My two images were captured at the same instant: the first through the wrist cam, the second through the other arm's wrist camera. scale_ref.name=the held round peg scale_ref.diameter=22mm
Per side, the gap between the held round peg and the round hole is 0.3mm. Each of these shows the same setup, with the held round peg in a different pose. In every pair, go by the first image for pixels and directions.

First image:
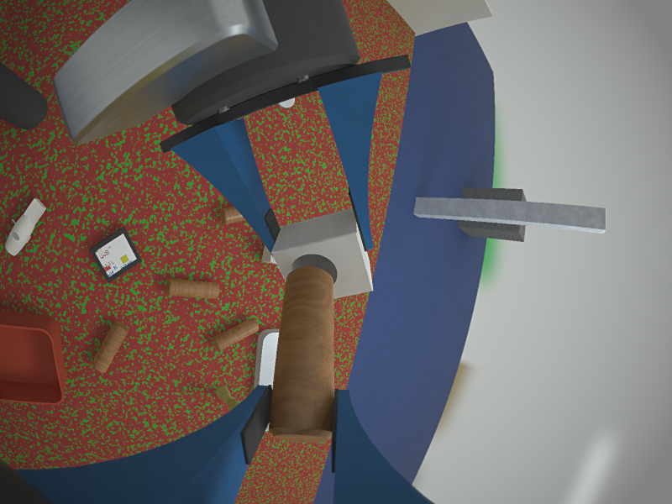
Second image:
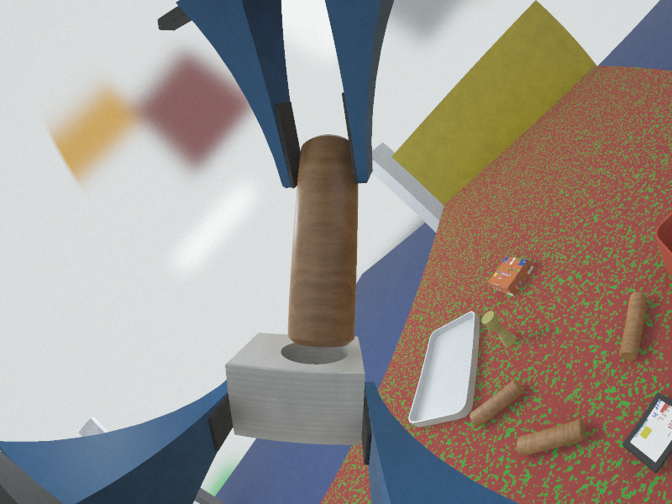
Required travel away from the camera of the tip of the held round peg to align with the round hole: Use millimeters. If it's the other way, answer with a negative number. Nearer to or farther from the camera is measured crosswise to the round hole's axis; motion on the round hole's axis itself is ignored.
-1.6

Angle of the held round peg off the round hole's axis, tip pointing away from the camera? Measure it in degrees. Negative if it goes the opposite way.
-10

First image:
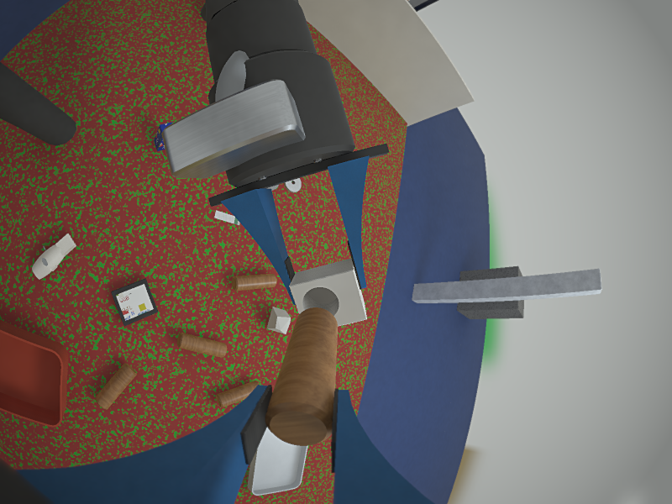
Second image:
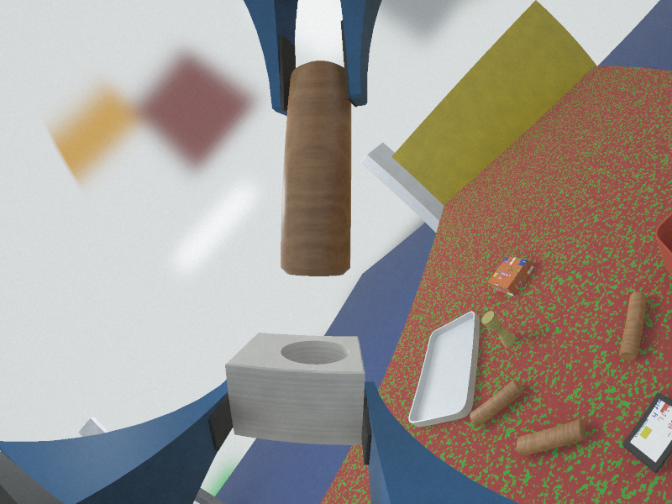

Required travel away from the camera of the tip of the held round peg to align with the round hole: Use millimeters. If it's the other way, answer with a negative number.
0.0

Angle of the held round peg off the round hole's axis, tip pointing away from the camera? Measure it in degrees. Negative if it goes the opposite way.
0

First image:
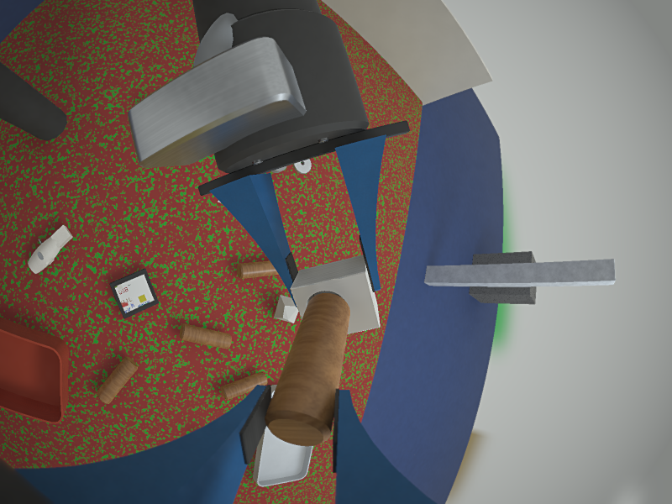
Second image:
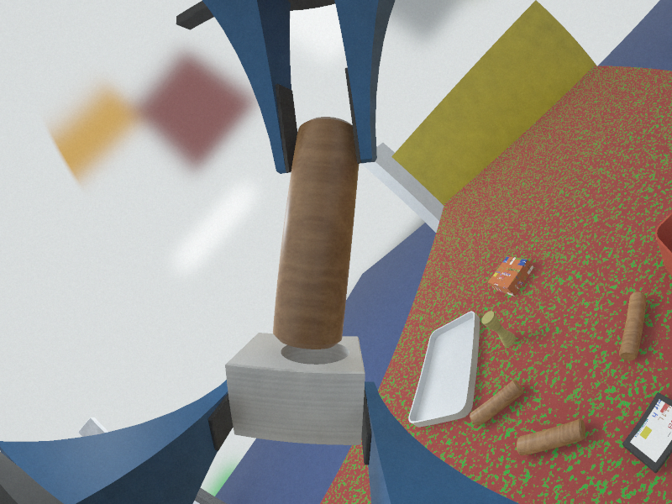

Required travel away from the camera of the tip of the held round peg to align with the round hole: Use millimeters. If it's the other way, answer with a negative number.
3.2

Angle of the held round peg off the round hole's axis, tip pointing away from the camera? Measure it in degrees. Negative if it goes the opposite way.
-6
